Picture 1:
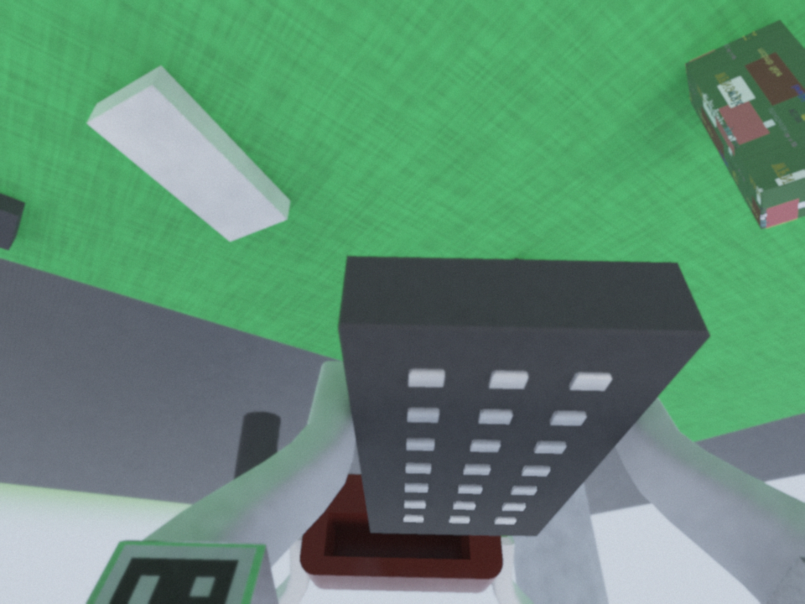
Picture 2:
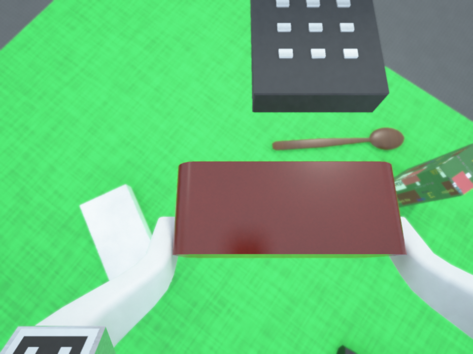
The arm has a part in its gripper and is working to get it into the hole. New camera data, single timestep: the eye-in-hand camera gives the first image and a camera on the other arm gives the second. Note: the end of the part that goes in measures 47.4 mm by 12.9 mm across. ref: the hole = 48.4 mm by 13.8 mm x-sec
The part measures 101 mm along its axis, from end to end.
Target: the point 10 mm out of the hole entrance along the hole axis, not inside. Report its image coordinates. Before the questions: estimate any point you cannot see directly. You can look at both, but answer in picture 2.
(275, 146)
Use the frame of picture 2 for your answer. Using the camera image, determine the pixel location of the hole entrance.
(276, 174)
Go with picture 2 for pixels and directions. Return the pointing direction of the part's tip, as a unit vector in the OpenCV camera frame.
[0.00, 0.95, -0.30]
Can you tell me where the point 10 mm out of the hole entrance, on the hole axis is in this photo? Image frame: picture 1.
(397, 527)
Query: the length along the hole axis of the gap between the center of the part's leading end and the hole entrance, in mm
27
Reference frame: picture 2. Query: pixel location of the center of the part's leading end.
(317, 104)
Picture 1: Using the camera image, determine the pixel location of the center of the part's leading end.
(452, 511)
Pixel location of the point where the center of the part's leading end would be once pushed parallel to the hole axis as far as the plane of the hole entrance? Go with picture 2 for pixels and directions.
(323, 174)
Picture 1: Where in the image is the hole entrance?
(397, 535)
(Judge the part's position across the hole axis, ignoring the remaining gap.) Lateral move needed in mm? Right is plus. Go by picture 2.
-16 mm
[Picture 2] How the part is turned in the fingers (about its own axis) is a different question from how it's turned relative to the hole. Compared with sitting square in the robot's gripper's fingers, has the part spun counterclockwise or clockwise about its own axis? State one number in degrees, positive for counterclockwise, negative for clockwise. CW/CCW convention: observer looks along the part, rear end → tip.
0
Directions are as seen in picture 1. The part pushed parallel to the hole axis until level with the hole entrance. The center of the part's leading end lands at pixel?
(445, 535)
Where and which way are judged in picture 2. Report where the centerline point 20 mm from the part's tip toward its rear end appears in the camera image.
(312, 59)
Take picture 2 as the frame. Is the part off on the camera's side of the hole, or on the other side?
the other side
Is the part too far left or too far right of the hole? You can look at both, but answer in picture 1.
right
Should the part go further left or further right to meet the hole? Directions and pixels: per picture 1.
left
